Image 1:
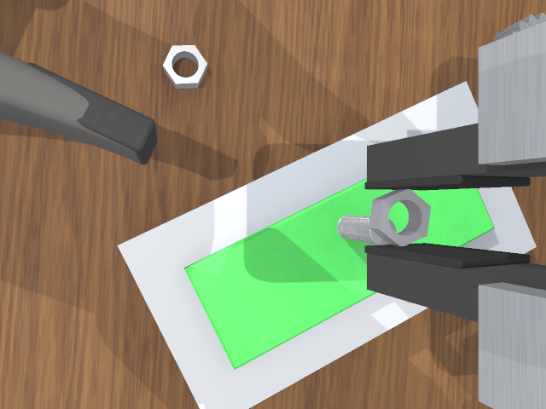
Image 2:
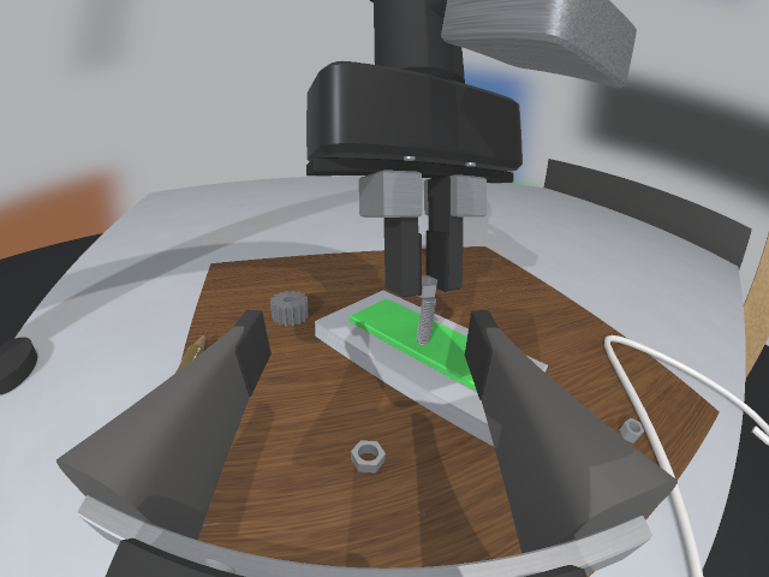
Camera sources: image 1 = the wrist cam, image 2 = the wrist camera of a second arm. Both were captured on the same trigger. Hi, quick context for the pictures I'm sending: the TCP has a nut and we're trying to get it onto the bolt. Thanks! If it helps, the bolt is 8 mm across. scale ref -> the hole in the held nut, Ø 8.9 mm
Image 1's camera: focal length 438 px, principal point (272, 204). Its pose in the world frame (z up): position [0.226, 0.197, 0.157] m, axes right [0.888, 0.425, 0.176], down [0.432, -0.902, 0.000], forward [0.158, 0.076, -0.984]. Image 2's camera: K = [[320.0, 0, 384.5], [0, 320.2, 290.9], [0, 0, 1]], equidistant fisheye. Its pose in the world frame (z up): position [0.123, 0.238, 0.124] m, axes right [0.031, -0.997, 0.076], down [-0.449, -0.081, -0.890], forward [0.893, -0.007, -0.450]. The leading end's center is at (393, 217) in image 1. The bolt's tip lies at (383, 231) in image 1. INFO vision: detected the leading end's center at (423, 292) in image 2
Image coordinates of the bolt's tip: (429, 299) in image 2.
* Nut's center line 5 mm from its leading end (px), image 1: (402, 217)
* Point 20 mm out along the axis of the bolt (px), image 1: (420, 237)
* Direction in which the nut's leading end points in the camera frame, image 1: [-0.18, 0.00, 0.98]
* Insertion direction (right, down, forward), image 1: [-0.18, 0.00, 0.98]
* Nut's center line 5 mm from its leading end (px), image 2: (424, 283)
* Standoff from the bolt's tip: 4 mm
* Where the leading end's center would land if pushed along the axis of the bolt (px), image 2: (422, 299)
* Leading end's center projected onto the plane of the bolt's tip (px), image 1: (385, 216)
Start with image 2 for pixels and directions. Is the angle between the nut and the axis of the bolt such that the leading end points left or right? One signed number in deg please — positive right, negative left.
0
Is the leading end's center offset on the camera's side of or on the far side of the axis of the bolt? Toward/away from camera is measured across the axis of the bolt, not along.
Camera's side
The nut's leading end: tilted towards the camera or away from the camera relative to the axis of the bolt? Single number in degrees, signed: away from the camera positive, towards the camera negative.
0
